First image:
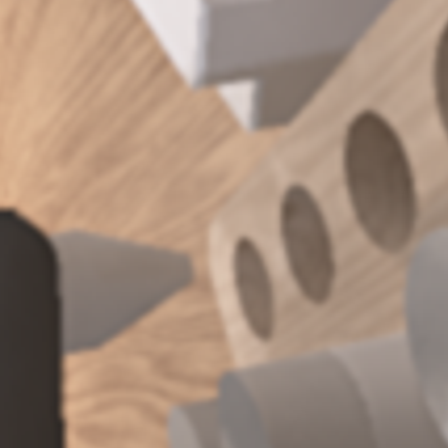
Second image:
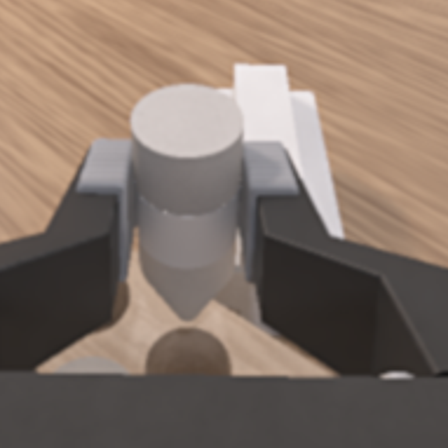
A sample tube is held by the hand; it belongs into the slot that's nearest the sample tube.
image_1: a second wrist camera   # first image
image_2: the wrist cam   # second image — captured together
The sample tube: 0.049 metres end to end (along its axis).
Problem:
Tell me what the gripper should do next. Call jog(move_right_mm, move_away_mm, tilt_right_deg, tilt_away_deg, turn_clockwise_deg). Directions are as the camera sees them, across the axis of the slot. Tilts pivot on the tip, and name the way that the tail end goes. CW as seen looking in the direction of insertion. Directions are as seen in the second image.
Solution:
jog(0.3, -0.1, 0, 0, 0)
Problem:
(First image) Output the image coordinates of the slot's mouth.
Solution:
[305, 243]
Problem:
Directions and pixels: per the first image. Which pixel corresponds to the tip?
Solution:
[189, 267]
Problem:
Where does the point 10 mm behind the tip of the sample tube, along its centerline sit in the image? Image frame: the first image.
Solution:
[126, 280]
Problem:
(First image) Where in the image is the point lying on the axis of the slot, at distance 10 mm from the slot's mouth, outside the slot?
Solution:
[245, 255]
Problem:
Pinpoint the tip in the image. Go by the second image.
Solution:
[187, 311]
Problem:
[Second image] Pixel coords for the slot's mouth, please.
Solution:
[188, 367]
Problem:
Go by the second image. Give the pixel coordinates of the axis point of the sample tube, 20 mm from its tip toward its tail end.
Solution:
[187, 242]
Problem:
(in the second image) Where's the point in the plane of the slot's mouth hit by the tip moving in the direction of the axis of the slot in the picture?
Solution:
[186, 366]
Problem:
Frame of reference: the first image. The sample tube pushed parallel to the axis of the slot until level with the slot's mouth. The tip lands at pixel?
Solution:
[305, 244]
